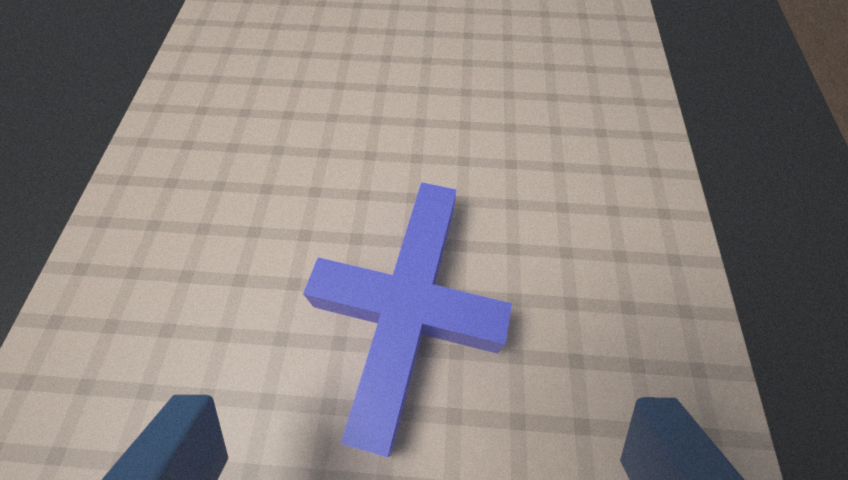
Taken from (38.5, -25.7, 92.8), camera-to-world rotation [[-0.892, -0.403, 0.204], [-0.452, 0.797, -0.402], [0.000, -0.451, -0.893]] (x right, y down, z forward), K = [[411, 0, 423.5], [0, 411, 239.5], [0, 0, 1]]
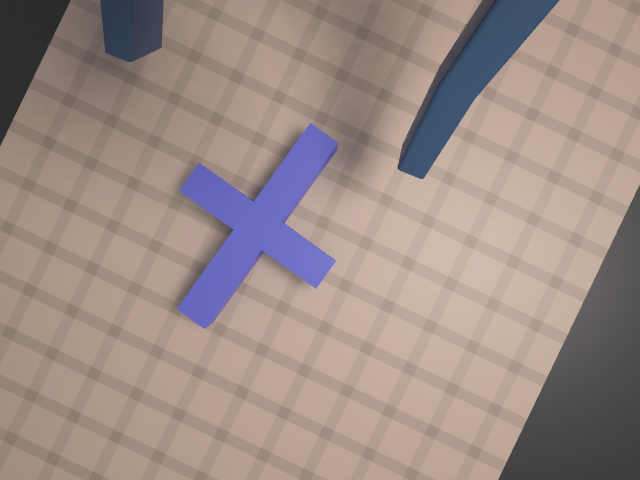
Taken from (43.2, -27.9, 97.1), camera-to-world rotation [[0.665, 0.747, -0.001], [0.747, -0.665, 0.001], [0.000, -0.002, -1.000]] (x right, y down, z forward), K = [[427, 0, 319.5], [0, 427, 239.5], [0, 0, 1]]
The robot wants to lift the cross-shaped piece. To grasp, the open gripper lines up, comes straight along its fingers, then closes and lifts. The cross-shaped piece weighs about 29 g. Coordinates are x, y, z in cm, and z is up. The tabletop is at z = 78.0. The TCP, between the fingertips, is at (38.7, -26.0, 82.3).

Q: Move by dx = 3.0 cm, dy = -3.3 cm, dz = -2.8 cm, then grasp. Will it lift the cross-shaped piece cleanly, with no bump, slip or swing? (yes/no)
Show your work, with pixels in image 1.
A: Open fingertips: (250, 294) and (528, 295)
Their height above the table: 1.6 cm
Way in: clear.
The fingers overlap it by 1.1 cm from their tips.
Width at the pads: 6.0 cm
Once gripped, the pads press on it about 15° from head-on.
Weight: about 29 g
Center of mass: (407, 305)
The pads can hold that.
Answer: yes

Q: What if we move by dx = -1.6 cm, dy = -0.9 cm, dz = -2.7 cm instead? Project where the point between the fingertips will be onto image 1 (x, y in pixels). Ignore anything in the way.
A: (487, 430)

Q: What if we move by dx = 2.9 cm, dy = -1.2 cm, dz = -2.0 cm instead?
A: (355, 347)

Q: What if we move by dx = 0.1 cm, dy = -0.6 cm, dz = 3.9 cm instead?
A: (432, 381)

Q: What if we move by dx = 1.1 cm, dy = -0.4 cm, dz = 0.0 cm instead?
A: (393, 391)

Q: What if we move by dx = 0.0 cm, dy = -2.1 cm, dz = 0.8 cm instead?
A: (464, 341)
